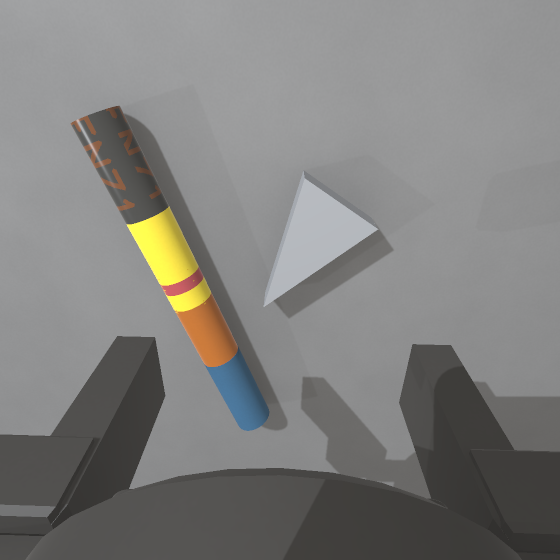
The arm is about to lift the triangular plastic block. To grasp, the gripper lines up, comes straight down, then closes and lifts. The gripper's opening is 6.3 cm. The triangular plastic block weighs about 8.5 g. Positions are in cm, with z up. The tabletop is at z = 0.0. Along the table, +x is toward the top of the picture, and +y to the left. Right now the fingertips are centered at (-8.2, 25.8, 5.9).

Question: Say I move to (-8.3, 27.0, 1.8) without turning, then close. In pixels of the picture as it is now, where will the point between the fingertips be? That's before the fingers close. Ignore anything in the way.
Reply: (251, 290)

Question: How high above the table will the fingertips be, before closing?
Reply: 1.8 cm

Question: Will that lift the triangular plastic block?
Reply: No.
